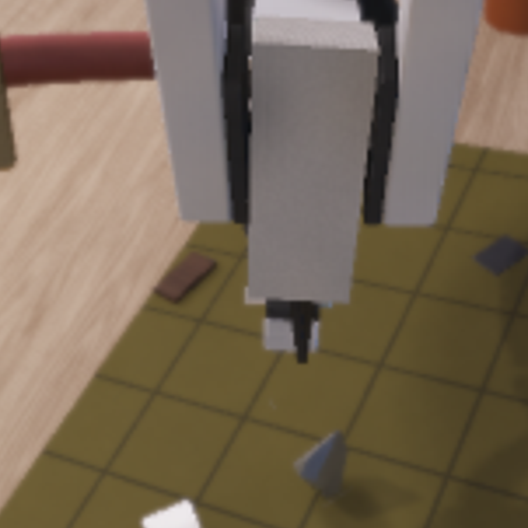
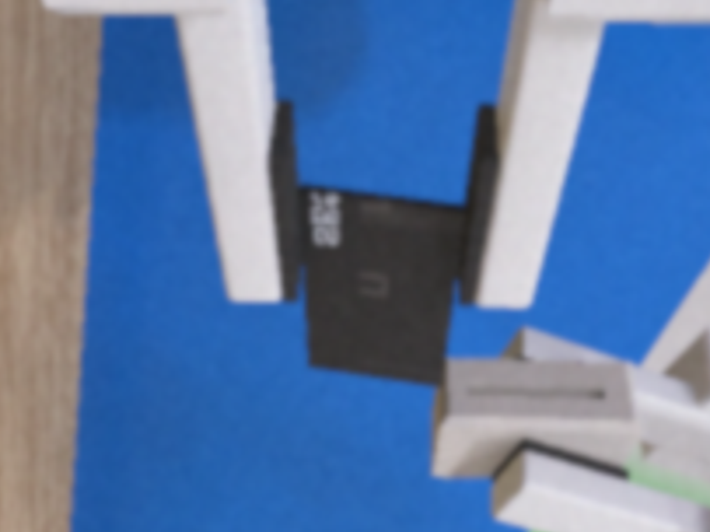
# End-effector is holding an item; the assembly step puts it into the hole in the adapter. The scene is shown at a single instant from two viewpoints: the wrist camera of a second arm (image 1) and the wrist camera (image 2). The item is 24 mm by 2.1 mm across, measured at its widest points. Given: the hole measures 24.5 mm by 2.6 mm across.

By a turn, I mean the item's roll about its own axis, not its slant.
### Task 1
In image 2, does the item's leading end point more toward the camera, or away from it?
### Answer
Away
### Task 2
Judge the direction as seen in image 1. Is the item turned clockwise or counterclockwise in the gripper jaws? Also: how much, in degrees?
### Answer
Counterclockwise, 10°
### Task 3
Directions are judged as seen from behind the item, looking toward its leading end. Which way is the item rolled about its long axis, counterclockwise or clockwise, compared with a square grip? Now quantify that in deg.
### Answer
Clockwise, 10°
